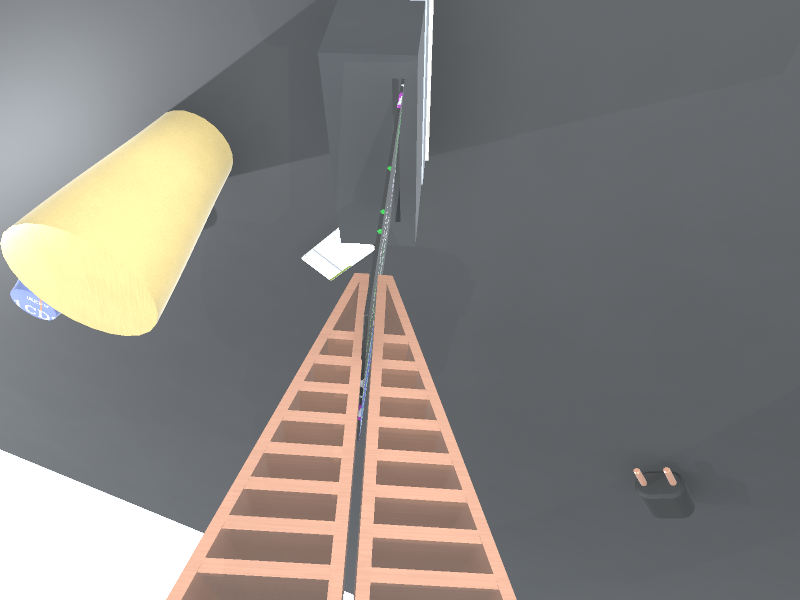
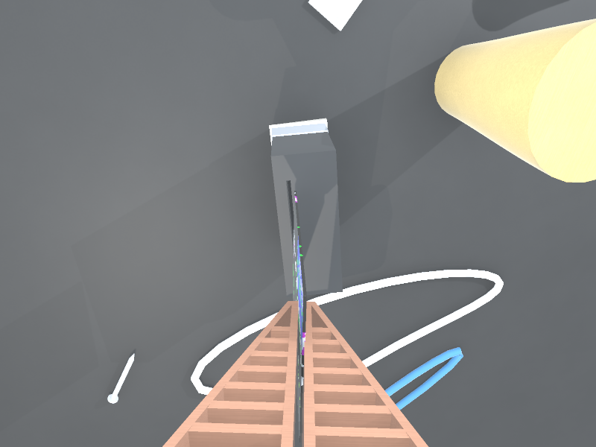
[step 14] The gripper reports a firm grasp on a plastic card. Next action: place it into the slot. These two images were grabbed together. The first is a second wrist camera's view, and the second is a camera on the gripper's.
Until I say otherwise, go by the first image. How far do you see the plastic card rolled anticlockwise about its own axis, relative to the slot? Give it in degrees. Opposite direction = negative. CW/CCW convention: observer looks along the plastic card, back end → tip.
-6
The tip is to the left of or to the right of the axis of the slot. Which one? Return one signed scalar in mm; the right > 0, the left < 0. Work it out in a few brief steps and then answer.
Tip at [395, 157], slot at [396, 158]
Gap along the axis ≈ 3.8 mm
Pushed straight in, it lands at [396, 150]
Its miss has a component of 1.3 px to the left
Scale that way ≈ 3.06 px/mm
Offset = 1.3 / 3.06 = 0.4 mm
Answer: -0.4
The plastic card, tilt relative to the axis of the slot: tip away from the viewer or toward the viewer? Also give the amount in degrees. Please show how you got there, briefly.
Tip at [395, 157]
50 mm back along its center line: [378, 271]
If it were straight, that would be at [378, 268]
The difference has a component of 2.8 px away from the viewer
At about 2.61 px/mm, that's 2.8 / 2.61 = 1.1 mm
Its back end leans asin(1.1 / 50) = 1° that way, so its tip points toward the viewer
Answer: 1 degree toward
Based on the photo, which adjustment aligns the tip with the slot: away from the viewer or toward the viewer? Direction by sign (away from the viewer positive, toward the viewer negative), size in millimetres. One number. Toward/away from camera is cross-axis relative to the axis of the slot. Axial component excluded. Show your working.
The first image: tip at [395, 157], slot at [396, 158]
The second image: tip at [294, 244], slot at [293, 235]
Let g be the gap along the axis, d the offset away from the first image's camera, and s the offset to the right in the first image
s ≈ -0.4 mm
In the first image it looks -0.3 mm out along the axis: 0.58 g + 0.82 d = -0.3
In the second image it looks 4.5 mm out along the axis: 0.44 g - 0.89 d - 0.1 s = 4.5
Solving: g = 3.9 mm, d = -3.1 mm
Answer: 3.1
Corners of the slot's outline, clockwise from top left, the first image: [391, 79], [398, 80], [400, 221], [395, 221]
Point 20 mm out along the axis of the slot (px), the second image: [294, 255]
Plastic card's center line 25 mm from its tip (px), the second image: [296, 270]
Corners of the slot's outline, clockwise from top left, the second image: [286, 181], [290, 181], [300, 283], [296, 283]
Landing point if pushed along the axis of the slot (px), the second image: [294, 241]
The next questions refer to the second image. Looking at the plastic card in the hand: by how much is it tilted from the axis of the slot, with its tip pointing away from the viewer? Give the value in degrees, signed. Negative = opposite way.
1
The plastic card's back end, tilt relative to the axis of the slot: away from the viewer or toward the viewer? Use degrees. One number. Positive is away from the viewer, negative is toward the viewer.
-1
